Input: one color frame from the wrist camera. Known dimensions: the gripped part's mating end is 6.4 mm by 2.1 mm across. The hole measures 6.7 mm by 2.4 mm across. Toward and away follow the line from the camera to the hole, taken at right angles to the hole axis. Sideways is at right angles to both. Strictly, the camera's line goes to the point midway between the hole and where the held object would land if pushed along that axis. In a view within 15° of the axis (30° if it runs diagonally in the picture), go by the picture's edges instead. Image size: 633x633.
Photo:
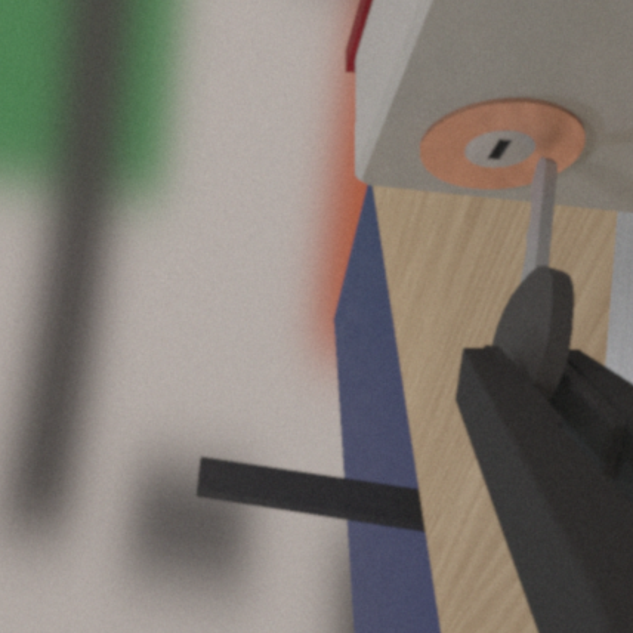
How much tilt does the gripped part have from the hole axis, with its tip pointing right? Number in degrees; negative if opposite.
9
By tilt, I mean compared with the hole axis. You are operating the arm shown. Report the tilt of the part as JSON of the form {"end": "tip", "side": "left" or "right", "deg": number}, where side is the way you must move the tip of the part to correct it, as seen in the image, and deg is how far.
{"end": "tip", "side": "left", "deg": 9}
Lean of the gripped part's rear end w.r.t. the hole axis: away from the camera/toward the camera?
toward
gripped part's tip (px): (545, 160)
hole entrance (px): (499, 149)
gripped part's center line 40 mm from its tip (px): (527, 342)
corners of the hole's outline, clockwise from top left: (499, 138), (512, 140), (499, 159), (486, 158)
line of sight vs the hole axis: 55°
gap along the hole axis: 2 mm
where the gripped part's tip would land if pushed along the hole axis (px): (544, 153)
